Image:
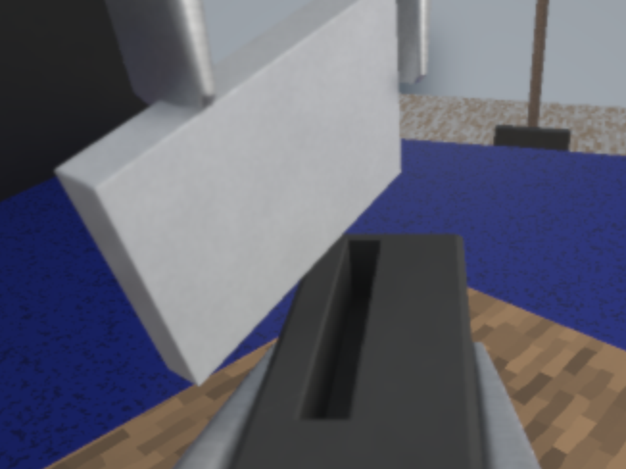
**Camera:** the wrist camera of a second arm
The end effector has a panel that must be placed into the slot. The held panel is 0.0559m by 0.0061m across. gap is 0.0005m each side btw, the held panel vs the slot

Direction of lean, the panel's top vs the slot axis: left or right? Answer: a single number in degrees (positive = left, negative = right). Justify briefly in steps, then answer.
Leading end at (301, 256)
30 mm back along its center line: (269, 110)
If it were straight, that would be at (280, 80)
The difference has a component of 10.7 px left
At about 7.14 px/mm, that's 10.7 / 7.14 = 1.5 mm
Its top leans asin(1.5 / 30) = 3° that way, so its leading end points right
=> 3

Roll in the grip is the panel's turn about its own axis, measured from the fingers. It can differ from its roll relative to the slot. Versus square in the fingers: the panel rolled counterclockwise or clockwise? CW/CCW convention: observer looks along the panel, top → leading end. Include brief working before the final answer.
Across its leading end, its midline runs from (184, 378) to (388, 167)
Square in the fingers, that would run from (175, 372) to (395, 170)
So it's rolled about 4° counterclockwise
=> Counterclockwise

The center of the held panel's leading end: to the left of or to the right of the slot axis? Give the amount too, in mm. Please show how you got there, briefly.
Leading end at (301, 256), slot at (348, 307)
Gap along the axis ≈ 10.5 mm
Pushed straight in, it lands at (307, 307)
Its miss has a component of 40.6 px left
Scale that way ≈ 5.58 px/mm
Offset = 40.6 / 5.58 = 7.3 mm
=> 7.3 mm left

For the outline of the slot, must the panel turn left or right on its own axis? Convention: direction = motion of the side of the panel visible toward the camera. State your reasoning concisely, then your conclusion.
Across its leading end, its midline runs from (184, 378) to (388, 167)
Matched to the slot, that would run from (272, 401) to (321, 154)
So it's rolled about 29° left
=> Right

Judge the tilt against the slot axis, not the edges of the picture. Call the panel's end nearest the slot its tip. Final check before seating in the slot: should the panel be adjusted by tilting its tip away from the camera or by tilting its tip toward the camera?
It should be adjusted by tilting its tip 20° toward the camera.

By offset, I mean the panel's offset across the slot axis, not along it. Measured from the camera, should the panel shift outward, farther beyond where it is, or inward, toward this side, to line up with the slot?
Inward

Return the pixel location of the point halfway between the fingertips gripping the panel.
(308, 91)

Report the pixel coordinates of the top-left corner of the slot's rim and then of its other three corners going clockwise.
(348, 238), (380, 238), (348, 416), (298, 416)

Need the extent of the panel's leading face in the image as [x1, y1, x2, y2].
[169, 162, 400, 387]

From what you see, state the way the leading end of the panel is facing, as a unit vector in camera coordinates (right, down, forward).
[-0.02, 0.65, 0.76]

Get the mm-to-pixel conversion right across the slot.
5.5

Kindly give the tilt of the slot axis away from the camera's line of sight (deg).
58

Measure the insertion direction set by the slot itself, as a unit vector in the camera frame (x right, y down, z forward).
[0.00, 0.87, 0.49]
